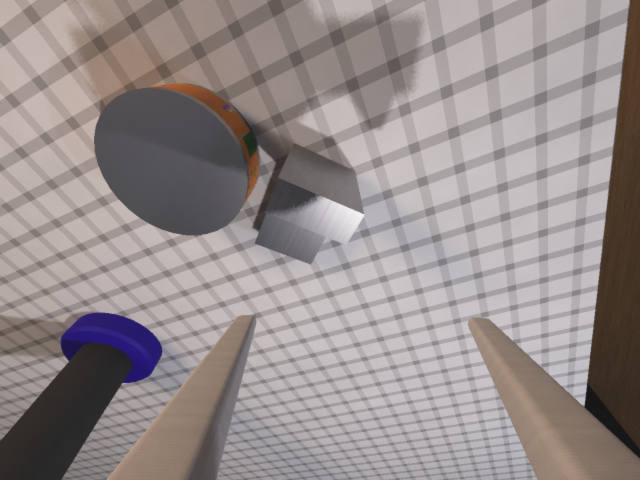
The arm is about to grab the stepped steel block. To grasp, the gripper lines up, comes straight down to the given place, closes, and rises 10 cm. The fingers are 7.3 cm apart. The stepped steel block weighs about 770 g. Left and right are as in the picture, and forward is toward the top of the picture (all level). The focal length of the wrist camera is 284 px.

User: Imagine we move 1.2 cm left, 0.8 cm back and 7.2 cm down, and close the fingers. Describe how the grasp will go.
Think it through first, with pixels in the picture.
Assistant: Open fingertips: [265, 232] and [391, 232]
Their height above the table: 4.9 cm
Way in: clear.
The fingers overlap it by 1.4 cm from their tips.
They only catch its edge, so the first finger pushes it aside.
Answer: A finger catches its edge, and pushes it aside.
